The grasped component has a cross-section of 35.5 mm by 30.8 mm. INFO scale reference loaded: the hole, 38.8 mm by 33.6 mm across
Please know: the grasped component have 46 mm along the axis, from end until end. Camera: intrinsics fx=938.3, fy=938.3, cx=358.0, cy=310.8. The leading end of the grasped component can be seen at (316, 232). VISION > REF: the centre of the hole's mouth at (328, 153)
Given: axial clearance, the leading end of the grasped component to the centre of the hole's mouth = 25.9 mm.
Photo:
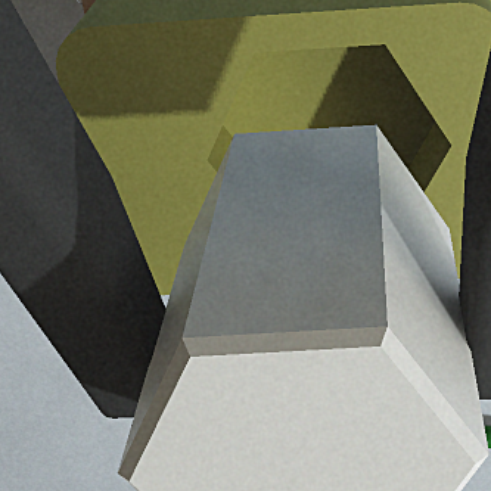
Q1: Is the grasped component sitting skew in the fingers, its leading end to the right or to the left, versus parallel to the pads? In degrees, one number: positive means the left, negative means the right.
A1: 0

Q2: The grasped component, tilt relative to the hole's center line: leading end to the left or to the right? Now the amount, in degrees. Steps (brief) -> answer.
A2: Leading end at (316, 232)
30 mm back along its center line: (308, 368)
If it were straight, that would be at (306, 368)
The difference has a component of 1.2 px to the right
At about 9.24 px/mm, that's 1.2 / 9.24 = 0.1 mm
Its back end leans asin(0.1 / 30) = 0° that way
=> 0 degrees
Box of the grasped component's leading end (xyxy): [201, 131, 430, 321]
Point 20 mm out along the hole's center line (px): (325, 213)
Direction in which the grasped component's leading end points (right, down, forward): [-0.01, -0.56, 0.83]
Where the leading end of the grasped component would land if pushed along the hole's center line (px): (322, 151)
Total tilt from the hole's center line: 0 degrees
